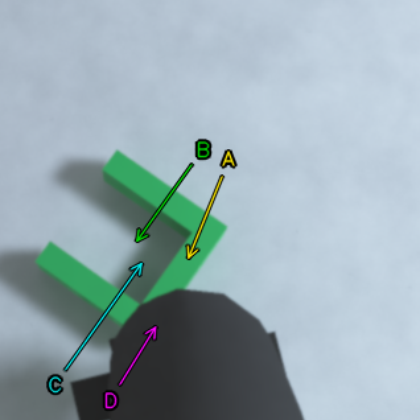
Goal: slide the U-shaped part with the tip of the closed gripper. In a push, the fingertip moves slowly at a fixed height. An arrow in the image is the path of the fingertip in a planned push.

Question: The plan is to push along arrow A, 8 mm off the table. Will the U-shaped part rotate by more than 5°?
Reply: Yes.
